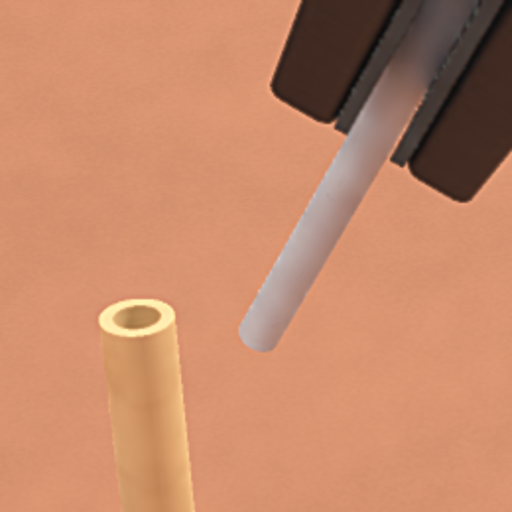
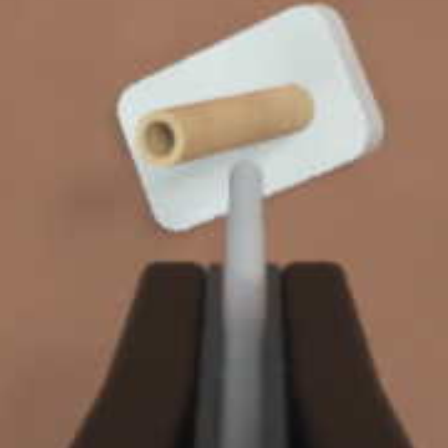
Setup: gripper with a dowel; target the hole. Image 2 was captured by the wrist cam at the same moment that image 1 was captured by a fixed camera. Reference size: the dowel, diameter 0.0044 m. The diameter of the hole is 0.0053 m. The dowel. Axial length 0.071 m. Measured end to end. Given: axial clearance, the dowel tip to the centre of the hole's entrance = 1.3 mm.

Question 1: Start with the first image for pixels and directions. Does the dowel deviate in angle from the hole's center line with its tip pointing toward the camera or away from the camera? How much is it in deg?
24 deg away

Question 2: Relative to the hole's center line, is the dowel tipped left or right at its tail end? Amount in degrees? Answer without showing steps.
22 deg right

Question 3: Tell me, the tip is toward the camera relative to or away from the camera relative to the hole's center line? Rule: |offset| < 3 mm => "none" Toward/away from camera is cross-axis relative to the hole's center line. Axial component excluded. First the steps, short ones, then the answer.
The first image: tip at [258, 334], hole at [136, 317]
The second image: tip at [246, 175], hole at [159, 139]
Let g be the gap along the axis, d the offset away from the first image's camera, and s the offset to the right in the first image
s ≈ 12.6 mm
In the first image it looks -3.1 mm out along the axis: 0.87 g + 0.49 d - 0.01 s = -3.1
In the second image it looks 7.2 mm across the axis (down is positive): -1.0 d - 0.08 s = 7.2
Solving: g = 1.2 mm, d = -8.2 mm
Answer: toward

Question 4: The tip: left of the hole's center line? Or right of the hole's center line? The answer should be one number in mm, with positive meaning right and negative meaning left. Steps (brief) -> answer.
Tip at [258, 334], hole at [136, 317]
Gap along the axis ≈ 1.3 mm
Pushed straight in, it lands at [259, 345]
Its miss has a component of 119.5 px right
Scale that way ≈ 9.48 px/mm
Offset = 119.5 / 9.48 = 12.6 mm
Answer: 12.6
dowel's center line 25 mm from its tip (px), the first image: [343, 187]
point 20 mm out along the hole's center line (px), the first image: [118, 148]
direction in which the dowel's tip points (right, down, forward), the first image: [-0.41, 0.53, 0.74]
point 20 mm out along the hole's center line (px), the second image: [73, 158]
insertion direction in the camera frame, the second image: [0.49, 0.01, 0.87]
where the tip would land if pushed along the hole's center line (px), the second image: [250, 173]

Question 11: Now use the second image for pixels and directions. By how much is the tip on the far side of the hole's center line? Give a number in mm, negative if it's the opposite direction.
-13.0

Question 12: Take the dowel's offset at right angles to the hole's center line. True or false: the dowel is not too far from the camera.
True

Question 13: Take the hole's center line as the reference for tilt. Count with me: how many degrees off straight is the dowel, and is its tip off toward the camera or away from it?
25 degrees, away from the camera.

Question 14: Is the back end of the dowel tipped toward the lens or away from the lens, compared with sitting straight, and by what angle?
Toward the lens, 25°
